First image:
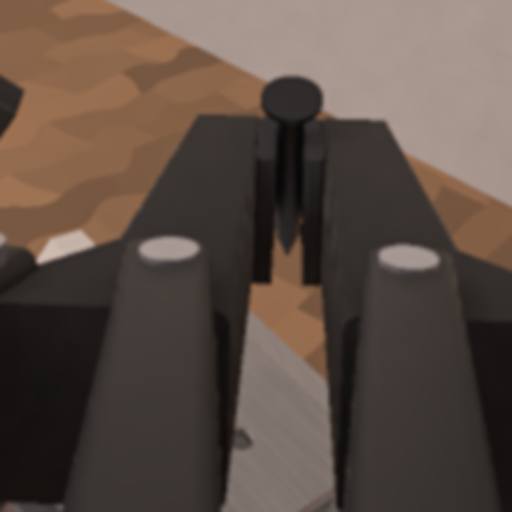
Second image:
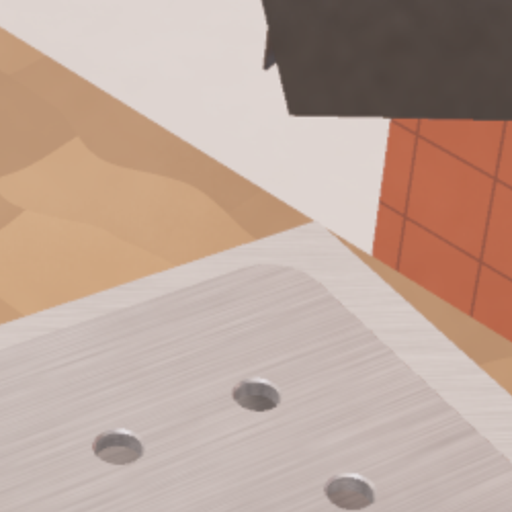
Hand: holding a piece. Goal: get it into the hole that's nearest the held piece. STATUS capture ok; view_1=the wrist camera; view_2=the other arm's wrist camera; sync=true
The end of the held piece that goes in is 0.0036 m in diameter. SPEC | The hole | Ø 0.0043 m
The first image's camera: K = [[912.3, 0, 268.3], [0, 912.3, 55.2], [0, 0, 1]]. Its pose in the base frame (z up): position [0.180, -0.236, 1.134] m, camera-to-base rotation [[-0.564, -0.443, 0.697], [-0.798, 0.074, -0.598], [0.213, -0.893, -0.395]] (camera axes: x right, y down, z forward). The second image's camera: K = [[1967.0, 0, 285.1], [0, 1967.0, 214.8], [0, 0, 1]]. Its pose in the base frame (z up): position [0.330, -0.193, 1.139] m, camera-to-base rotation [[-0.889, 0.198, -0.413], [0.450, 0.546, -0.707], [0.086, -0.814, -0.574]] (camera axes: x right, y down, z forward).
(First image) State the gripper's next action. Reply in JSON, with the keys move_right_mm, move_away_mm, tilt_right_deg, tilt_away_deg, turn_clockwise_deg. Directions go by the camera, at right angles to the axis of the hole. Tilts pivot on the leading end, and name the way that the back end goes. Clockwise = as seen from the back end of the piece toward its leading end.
{"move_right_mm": 0.5, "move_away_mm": -2.0, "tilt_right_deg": 8, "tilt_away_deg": 20, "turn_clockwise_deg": 0}
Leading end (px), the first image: (287, 254)
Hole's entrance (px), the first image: (239, 438)
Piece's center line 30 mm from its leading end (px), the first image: (291, 114)
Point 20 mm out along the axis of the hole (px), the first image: (265, 344)
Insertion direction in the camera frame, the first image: [-0.21, 0.89, 0.40]
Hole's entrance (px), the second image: (257, 394)
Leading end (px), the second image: (265, 68)
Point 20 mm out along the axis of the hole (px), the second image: (274, 223)
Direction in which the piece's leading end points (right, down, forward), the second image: [-0.36, 0.60, 0.72]
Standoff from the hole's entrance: 35.7 mm
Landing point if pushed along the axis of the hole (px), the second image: (235, 391)
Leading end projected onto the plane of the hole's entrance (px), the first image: (239, 428)

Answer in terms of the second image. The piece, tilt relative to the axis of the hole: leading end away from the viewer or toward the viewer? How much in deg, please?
Away, 14°

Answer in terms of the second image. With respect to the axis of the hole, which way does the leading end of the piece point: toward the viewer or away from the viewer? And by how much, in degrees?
Away, 14°

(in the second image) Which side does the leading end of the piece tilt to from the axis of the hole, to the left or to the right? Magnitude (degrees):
Left, 17°

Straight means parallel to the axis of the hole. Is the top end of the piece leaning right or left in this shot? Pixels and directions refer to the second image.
Right.
